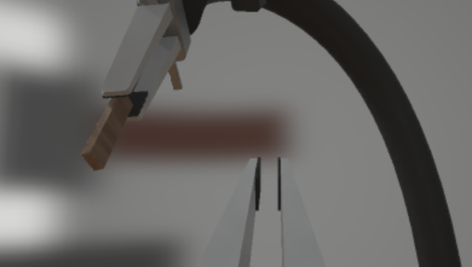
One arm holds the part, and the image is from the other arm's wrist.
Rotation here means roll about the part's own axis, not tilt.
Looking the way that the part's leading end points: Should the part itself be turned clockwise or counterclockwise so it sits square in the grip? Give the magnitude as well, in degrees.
counterclockwise, 12°
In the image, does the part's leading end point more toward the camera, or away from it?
toward
